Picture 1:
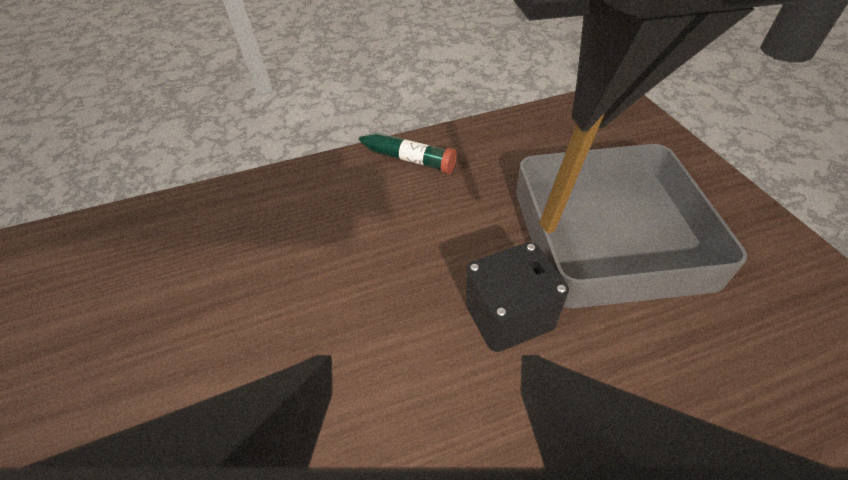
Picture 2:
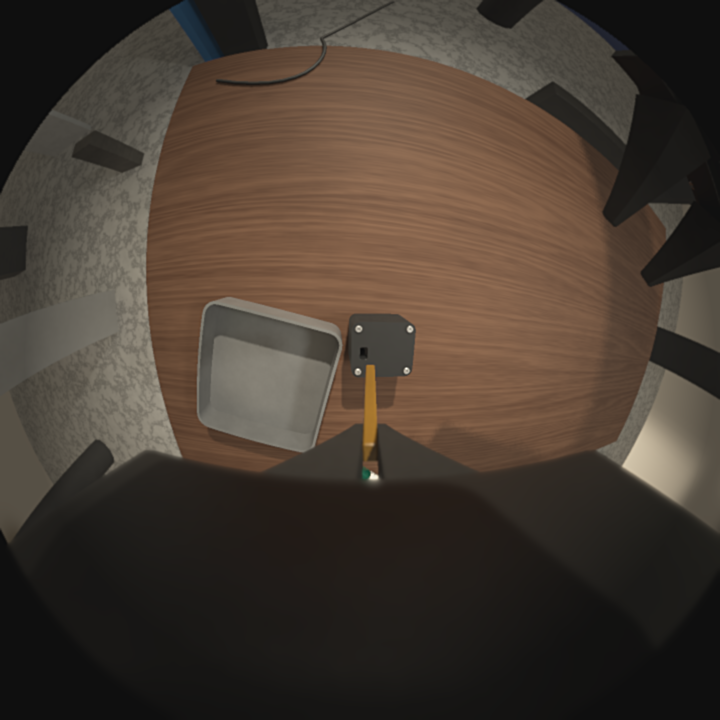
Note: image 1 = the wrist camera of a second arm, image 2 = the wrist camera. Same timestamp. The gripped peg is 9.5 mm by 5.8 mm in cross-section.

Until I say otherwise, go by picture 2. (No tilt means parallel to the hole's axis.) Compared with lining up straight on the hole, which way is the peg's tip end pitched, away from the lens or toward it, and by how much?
Away from the lens, 3°
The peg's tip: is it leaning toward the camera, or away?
away
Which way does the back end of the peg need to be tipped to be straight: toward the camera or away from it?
The back end needs to be tipped away from the camera.
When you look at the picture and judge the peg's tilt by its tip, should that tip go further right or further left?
The tip should go further left.
